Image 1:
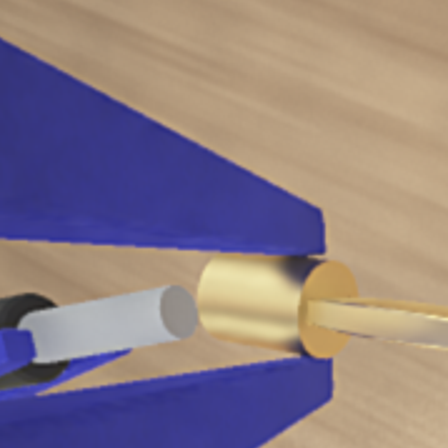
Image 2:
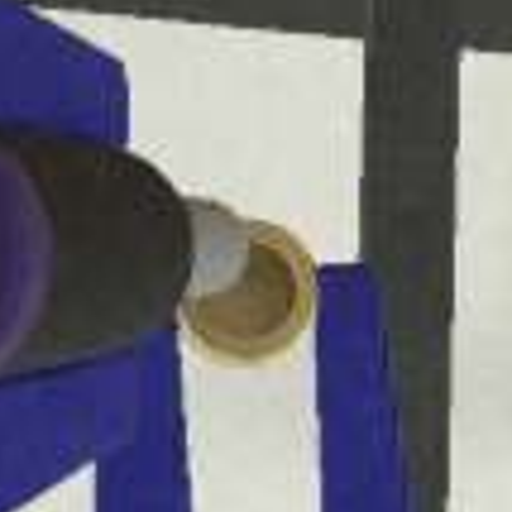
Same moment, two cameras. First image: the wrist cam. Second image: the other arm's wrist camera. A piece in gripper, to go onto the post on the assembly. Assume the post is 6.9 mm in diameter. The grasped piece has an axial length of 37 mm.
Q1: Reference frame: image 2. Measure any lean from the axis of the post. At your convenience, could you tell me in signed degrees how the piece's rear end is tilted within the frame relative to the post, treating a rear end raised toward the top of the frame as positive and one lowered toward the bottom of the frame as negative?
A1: -5.0°
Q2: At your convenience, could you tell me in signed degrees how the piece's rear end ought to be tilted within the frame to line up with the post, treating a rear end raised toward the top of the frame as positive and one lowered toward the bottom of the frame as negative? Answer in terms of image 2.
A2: +5.0°
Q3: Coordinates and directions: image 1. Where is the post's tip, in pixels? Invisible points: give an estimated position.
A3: (179, 311)
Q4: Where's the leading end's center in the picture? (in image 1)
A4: (230, 294)
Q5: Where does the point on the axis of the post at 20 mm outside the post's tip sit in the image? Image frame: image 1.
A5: (317, 286)
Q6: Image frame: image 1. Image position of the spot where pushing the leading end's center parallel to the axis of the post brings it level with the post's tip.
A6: (159, 308)
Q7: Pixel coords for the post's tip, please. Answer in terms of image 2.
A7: (200, 246)
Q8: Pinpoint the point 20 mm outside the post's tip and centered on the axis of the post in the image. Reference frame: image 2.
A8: (267, 244)
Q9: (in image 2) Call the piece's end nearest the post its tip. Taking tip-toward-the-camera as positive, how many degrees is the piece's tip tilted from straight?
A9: 16.0 degrees
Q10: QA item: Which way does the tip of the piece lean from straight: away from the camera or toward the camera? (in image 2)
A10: The tip leans 16.0° toward the camera.
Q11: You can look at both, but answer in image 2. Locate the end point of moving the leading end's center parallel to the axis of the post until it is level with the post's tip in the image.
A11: (210, 294)
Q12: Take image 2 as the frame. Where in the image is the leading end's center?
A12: (246, 290)
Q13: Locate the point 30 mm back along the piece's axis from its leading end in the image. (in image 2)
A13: (238, 314)
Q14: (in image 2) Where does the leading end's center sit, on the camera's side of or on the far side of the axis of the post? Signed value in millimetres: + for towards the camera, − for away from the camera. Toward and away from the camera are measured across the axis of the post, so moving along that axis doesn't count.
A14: +0.4
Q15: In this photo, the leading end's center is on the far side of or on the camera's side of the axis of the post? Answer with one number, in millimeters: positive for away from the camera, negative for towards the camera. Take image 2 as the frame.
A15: -0.4
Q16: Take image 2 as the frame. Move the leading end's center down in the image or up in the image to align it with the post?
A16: Up
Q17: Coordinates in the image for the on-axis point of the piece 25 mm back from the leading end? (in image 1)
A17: (411, 322)
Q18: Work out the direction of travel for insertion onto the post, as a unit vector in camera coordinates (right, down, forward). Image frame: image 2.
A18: [-0.05, 0.01, -1.00]
